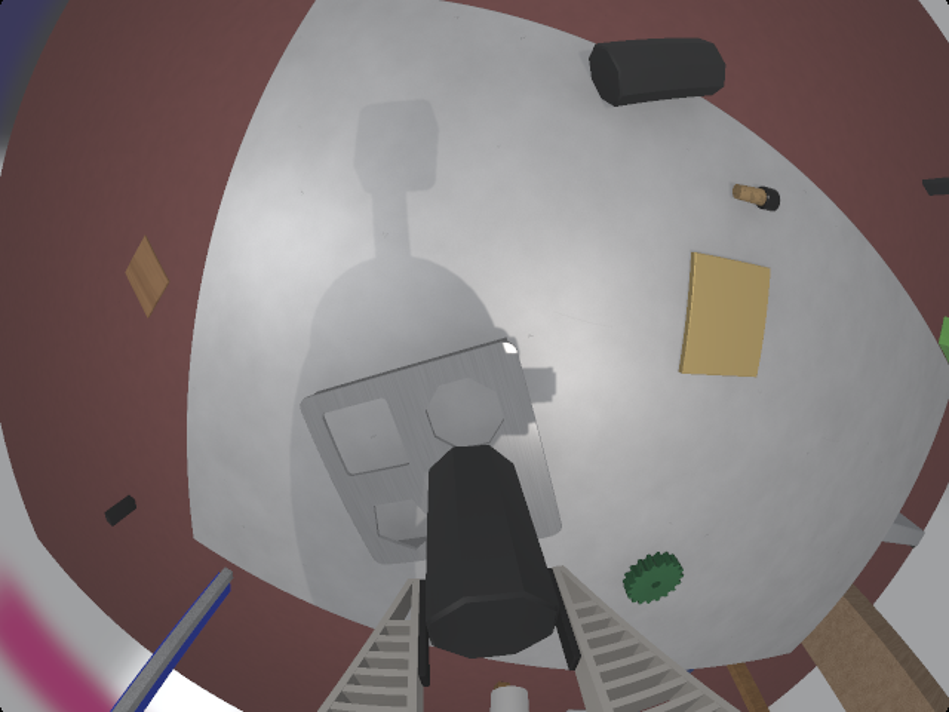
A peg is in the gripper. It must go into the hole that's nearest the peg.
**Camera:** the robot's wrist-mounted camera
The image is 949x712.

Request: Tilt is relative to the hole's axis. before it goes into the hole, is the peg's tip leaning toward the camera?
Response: yes
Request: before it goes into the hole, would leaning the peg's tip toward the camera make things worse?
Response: yes
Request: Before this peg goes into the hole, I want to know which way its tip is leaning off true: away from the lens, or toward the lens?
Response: Toward the lens
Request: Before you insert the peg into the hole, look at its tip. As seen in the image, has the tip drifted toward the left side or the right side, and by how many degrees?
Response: The left side, 8 degrees
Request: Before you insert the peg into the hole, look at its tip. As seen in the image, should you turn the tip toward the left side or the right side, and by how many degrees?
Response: The right side, 8 degrees
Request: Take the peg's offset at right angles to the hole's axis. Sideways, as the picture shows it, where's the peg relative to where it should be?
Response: Too far right
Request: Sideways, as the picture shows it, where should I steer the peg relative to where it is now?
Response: Further left
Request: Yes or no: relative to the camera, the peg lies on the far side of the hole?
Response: Yes
